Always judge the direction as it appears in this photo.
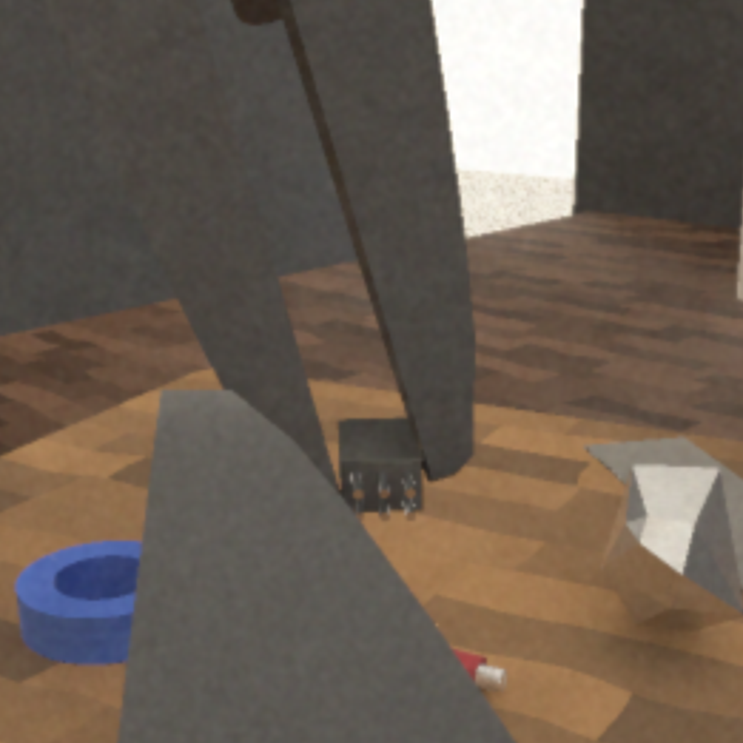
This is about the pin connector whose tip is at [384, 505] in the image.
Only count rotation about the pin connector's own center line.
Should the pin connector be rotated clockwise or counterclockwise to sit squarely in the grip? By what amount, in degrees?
Counterclockwise, 13.1°
